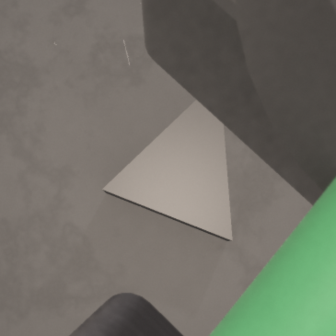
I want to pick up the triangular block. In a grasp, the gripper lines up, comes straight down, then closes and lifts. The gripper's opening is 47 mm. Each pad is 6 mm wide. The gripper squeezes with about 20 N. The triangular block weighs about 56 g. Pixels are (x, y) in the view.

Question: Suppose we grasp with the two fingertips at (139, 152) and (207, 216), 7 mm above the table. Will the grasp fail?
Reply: Yes.
